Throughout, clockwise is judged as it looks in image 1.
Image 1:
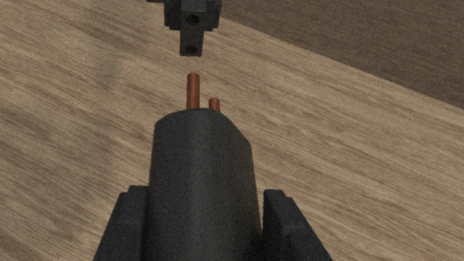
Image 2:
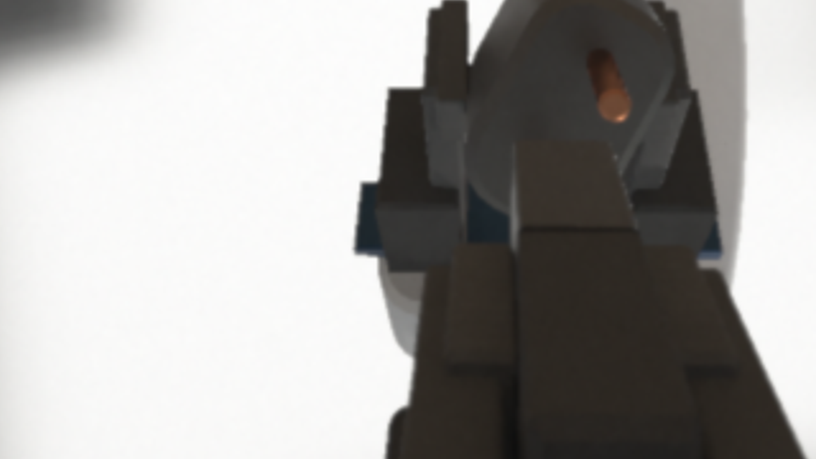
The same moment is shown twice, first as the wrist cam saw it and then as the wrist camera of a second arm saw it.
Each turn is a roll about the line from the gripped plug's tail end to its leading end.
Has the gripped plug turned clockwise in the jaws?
No

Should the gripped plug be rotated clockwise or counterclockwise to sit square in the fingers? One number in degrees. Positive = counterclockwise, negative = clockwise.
-28
